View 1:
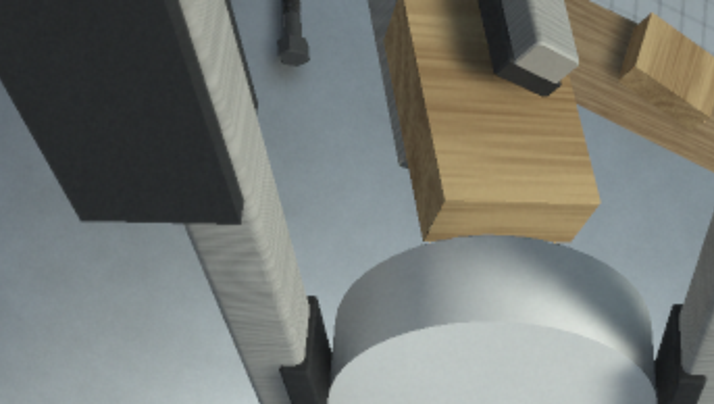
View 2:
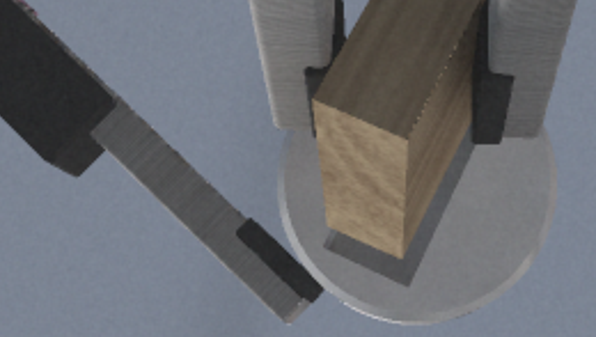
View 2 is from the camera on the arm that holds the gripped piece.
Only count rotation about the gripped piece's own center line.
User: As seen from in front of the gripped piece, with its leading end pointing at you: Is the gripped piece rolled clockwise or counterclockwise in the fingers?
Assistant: counterclockwise
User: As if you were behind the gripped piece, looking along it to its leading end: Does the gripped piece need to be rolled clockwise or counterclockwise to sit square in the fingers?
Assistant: counterclockwise
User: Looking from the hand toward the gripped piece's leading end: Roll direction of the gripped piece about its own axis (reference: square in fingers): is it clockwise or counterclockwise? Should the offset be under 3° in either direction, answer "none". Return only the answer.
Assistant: clockwise
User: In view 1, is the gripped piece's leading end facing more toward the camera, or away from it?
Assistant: toward
